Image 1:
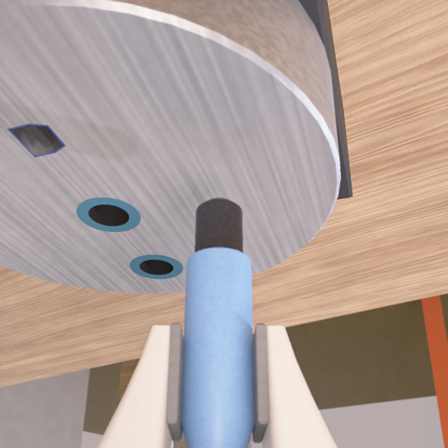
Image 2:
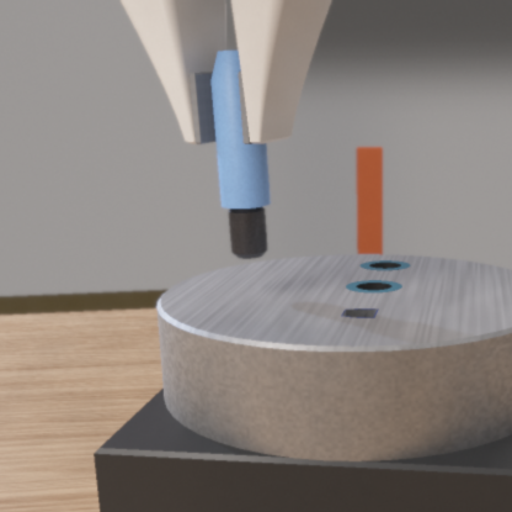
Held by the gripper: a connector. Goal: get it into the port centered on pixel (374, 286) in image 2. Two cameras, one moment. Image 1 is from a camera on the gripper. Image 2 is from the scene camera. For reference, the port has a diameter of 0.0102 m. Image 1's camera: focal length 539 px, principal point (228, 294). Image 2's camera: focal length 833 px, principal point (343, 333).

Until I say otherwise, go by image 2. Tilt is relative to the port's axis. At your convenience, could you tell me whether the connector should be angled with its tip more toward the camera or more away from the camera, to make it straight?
Toward
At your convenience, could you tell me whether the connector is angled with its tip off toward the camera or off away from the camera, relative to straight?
Away
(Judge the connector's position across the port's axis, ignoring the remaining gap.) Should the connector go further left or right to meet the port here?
right
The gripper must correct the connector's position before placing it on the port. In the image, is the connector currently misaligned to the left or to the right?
To the left
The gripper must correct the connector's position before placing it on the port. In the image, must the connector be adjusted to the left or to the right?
To the right
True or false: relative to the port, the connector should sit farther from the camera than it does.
True
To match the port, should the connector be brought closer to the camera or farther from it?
Farther
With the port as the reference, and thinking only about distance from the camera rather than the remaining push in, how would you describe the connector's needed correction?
Further from the camera
